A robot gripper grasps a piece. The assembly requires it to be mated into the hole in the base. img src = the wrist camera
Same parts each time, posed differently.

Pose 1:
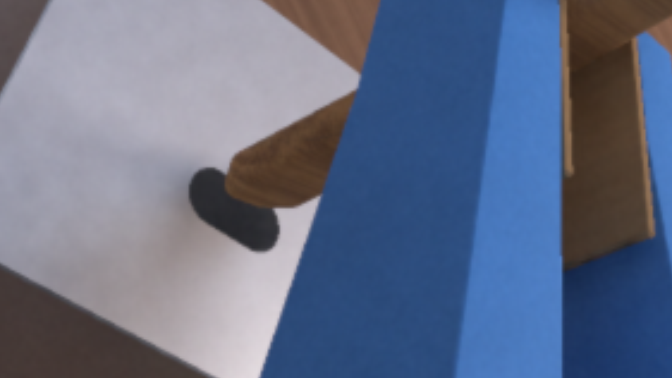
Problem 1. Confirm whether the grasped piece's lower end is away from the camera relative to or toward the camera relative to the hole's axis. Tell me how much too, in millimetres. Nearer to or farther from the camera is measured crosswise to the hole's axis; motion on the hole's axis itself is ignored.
Away, 3 mm

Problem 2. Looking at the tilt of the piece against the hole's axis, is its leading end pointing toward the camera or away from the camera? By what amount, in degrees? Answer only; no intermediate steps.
Toward, 1.2 degrees
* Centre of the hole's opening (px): (235, 210)

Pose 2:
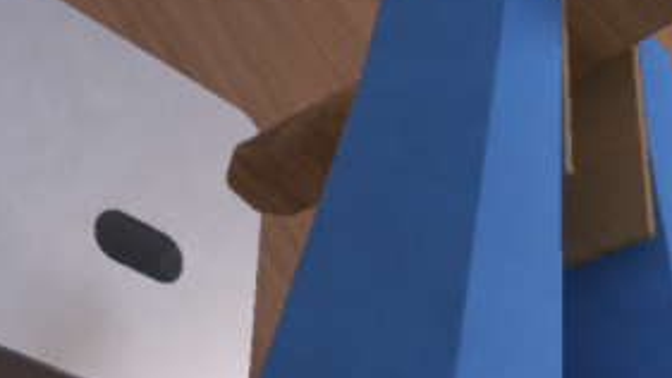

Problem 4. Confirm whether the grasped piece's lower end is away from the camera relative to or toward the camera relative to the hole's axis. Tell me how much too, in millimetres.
0 mm

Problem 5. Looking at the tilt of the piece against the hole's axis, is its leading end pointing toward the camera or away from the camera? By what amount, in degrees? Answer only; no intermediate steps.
Away, 6.5 degrees
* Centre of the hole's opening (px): (140, 246)

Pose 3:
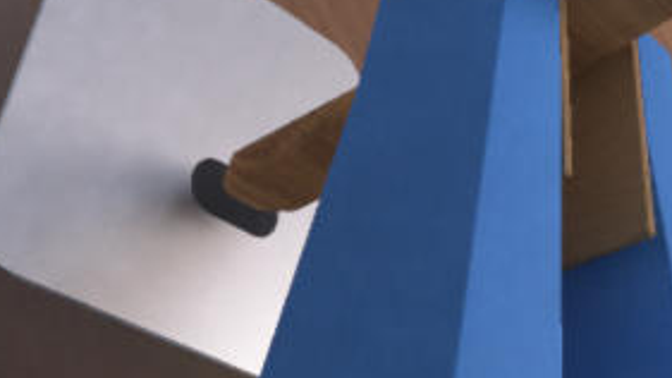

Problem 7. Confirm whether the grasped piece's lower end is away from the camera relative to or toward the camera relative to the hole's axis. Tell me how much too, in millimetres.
0 mm

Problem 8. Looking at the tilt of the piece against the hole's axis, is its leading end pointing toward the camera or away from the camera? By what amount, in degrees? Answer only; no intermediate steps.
Toward, 0.2 degrees
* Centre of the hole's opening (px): (236, 198)

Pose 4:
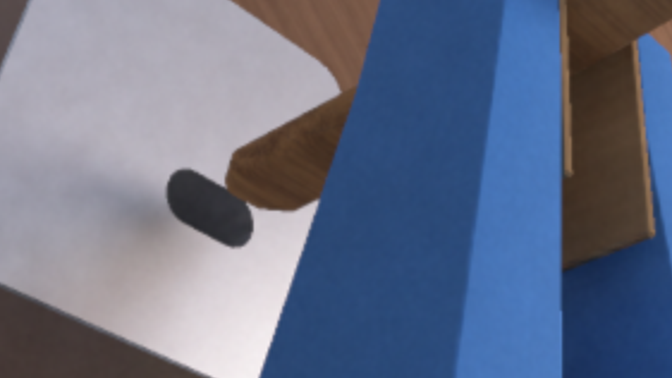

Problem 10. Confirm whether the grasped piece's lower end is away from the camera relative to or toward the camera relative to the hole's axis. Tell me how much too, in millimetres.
0 mm

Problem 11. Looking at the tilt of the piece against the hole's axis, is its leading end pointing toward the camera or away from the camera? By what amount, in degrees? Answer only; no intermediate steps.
0.0 degrees
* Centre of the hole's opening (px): (211, 208)

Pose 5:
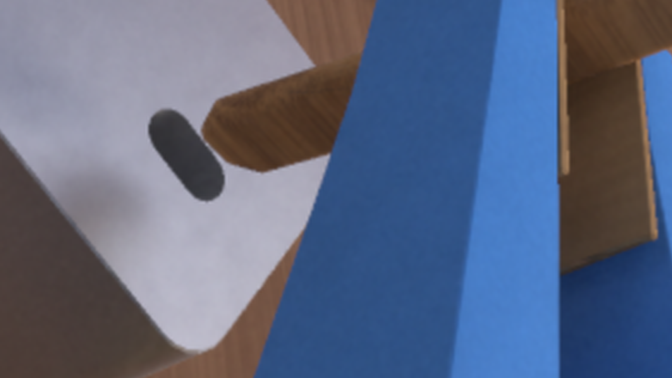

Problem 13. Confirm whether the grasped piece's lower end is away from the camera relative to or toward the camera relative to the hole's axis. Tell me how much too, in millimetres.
Toward, 6 mm

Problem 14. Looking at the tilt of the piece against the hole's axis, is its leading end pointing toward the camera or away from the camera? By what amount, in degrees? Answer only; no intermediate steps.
Toward, 0.5 degrees
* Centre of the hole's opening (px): (187, 154)

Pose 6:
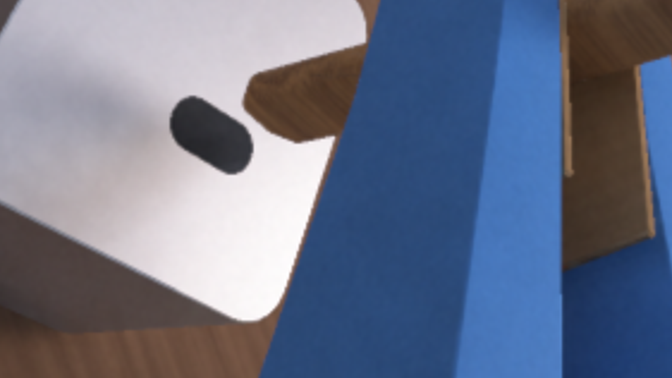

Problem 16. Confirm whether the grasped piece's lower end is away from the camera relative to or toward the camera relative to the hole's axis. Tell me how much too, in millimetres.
Away, 1 mm

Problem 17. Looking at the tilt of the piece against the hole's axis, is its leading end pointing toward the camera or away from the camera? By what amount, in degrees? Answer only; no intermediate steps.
Away, 0.6 degrees
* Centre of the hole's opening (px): (212, 135)

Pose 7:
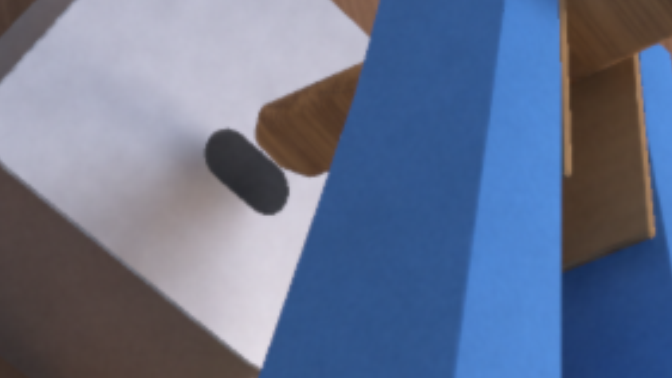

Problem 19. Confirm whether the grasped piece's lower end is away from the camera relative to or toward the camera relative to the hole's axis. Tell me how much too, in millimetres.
Away, 1 mm

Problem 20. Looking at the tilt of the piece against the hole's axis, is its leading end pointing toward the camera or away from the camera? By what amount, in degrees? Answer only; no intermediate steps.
0.0 degrees
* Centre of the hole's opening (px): (247, 171)

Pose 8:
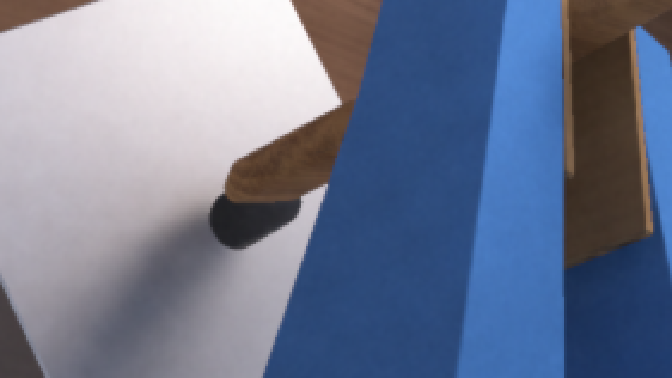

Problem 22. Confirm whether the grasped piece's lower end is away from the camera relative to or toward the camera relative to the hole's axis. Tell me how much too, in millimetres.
Toward, 3 mm

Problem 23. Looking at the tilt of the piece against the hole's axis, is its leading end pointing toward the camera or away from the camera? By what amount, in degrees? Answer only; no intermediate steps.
Toward, 13.5 degrees
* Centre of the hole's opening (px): (257, 208)
